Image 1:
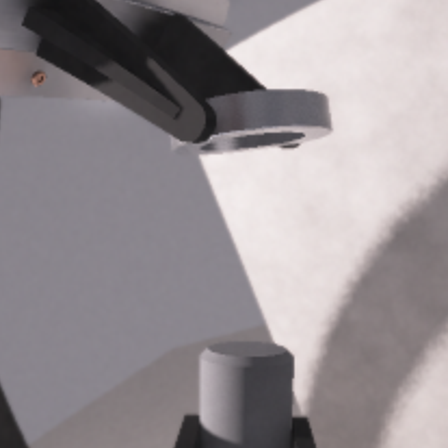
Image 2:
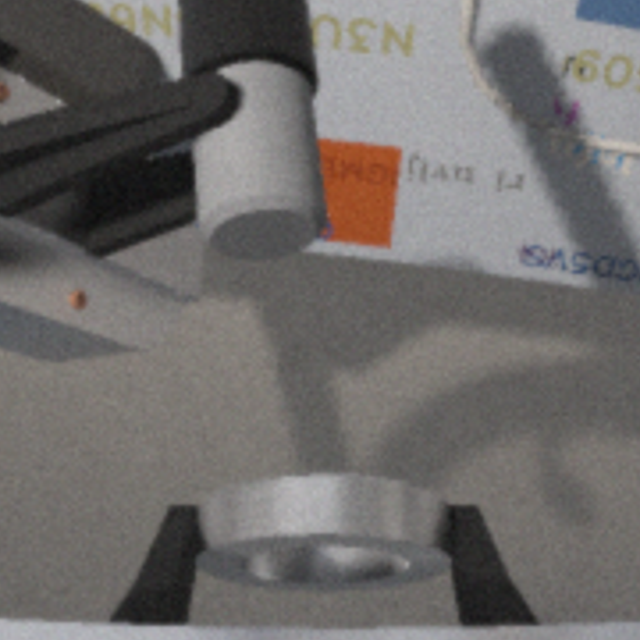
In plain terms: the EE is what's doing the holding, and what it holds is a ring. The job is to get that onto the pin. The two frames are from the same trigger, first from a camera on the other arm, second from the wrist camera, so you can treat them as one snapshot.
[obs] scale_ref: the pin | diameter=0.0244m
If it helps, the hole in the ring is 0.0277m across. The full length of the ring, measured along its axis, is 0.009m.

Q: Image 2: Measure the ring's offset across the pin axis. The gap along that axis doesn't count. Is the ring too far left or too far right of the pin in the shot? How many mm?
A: Right, 5 mm
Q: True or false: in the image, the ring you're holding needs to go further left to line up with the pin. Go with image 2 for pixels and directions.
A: True
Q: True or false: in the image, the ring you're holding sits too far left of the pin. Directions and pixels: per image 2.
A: False
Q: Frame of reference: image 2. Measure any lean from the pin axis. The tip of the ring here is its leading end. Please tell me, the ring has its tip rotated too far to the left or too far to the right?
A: Too far to the right.
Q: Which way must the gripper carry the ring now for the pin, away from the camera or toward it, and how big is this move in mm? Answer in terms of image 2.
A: Away from the camera, 3 mm.
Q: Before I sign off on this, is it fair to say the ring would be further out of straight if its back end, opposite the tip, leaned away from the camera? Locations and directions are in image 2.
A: No
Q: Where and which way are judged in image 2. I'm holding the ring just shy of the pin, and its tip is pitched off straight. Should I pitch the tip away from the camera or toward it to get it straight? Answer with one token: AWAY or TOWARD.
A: TOWARD
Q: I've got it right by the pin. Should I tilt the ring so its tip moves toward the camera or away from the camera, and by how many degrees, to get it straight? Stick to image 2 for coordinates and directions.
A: Tip toward the camera, 6°
